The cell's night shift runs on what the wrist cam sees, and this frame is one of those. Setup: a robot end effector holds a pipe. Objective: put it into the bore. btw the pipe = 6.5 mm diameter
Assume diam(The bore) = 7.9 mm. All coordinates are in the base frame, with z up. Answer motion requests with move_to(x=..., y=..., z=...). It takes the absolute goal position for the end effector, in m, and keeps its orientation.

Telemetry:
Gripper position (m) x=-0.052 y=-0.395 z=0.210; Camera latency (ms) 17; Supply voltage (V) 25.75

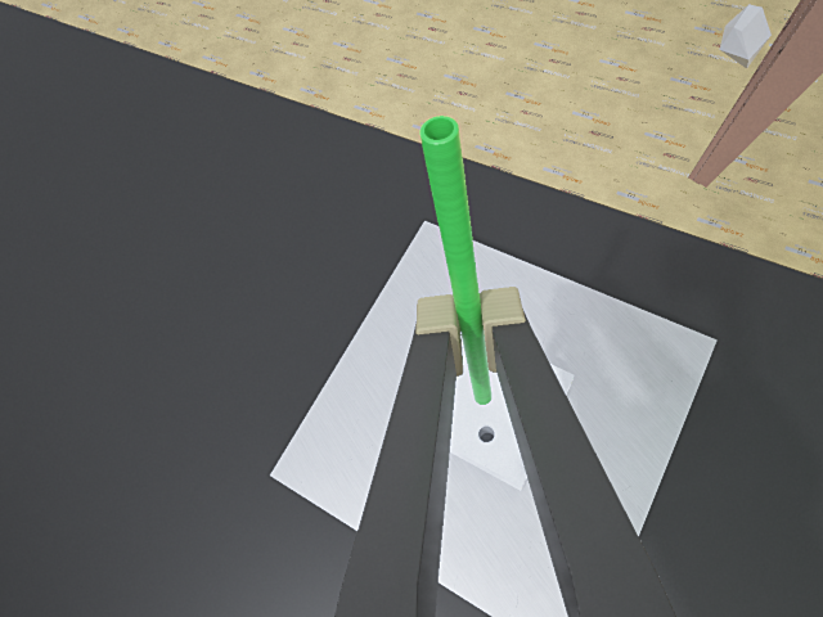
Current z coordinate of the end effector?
0.210
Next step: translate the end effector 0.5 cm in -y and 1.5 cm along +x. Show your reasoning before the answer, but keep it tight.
Now at x=-0.052 y=-0.395 z=0.210
Move by x=0.015 y=-0.005 z=0.000
x: -0.052 + 0.015 = -0.037
y: -0.395 - 0.005 = -0.400
z: 0.210 + 0.000 = 0.210
Answer: move_to(x=-0.037, y=-0.400, z=0.210)
